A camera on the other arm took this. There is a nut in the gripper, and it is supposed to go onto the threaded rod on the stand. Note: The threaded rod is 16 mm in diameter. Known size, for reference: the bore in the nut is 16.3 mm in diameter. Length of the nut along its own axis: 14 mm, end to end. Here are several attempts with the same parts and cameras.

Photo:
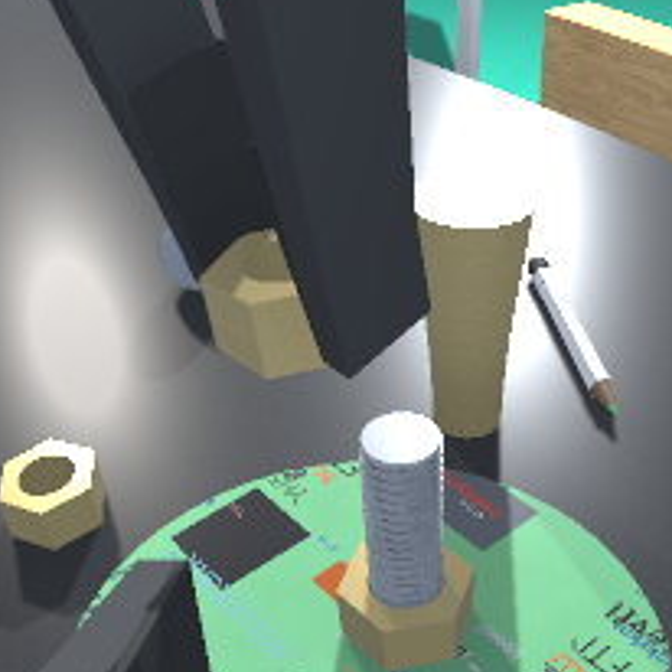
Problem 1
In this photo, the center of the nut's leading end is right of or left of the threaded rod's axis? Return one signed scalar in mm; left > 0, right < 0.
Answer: 15.5

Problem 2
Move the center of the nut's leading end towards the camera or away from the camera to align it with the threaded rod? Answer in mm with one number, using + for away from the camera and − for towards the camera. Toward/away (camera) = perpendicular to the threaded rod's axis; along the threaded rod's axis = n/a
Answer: 1.7

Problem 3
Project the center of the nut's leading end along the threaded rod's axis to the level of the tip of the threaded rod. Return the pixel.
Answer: (316, 449)

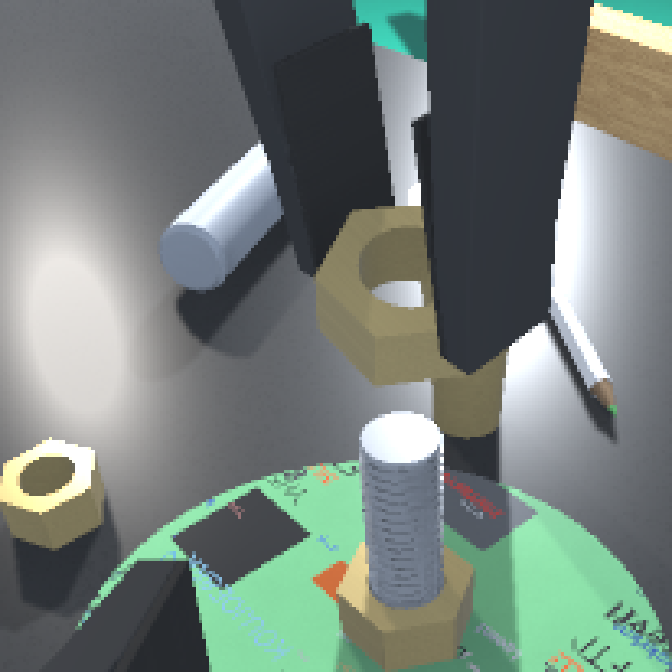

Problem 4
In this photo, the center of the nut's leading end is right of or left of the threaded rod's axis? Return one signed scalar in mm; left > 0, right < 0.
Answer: -1.6

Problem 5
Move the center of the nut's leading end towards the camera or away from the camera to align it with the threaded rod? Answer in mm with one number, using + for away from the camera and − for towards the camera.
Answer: 1.4

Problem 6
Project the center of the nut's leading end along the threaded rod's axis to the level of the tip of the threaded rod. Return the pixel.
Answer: (409, 441)

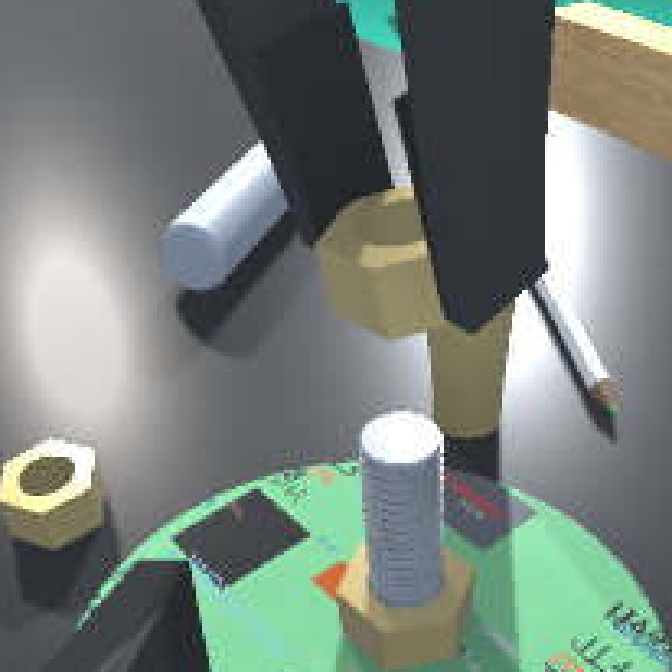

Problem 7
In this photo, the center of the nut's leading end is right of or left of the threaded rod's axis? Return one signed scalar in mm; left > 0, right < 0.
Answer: -3.7

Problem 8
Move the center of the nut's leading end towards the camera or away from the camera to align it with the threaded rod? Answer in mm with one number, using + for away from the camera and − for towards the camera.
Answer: -3.6

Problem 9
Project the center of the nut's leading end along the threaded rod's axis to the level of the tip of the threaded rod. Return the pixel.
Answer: (420, 424)

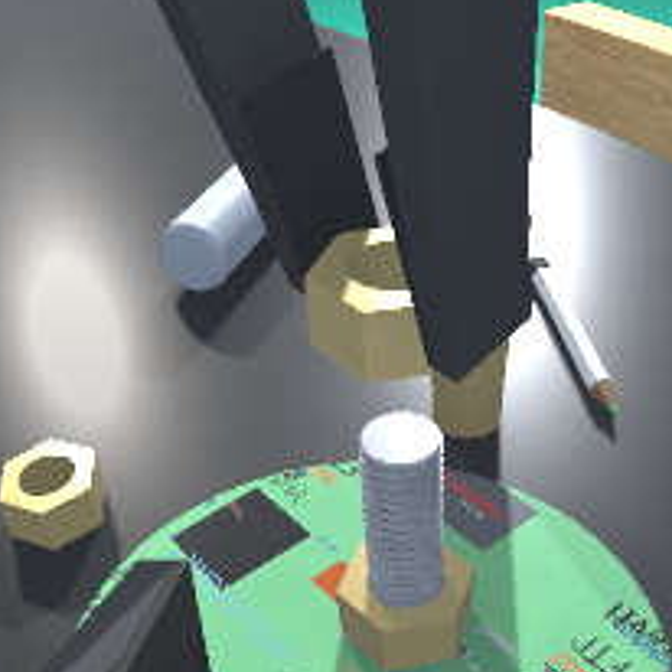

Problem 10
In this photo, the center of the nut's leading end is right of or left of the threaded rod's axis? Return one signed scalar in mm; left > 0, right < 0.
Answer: 0.0

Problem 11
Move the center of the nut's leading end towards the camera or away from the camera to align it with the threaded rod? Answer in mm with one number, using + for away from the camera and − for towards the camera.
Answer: 0.0

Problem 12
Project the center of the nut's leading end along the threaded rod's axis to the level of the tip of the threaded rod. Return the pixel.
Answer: (400, 437)
